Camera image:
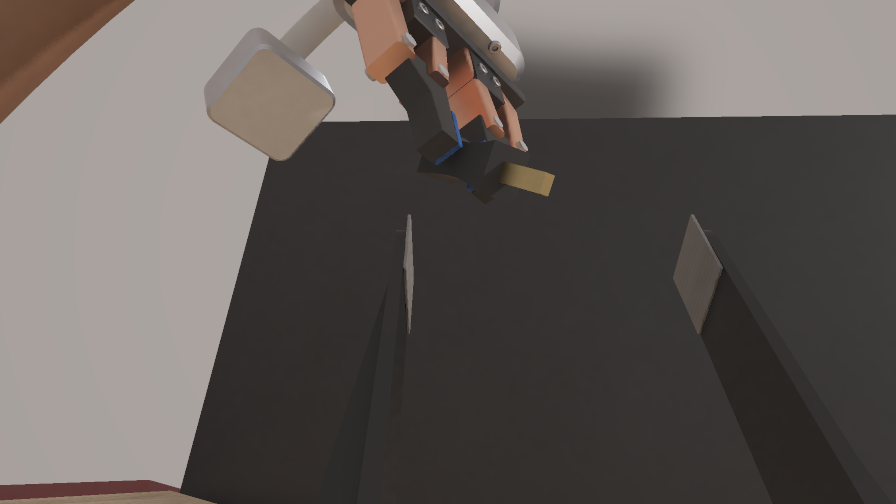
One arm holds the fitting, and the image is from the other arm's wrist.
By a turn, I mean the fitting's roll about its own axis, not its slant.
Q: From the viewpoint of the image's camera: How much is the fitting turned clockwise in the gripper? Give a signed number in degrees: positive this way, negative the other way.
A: -16
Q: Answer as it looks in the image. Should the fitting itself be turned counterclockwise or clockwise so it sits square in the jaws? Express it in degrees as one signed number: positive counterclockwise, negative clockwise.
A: -16
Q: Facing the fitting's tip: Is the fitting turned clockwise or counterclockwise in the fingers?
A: Counterclockwise
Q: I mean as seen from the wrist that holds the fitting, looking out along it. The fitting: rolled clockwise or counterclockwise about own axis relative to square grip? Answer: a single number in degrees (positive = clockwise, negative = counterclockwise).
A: 16
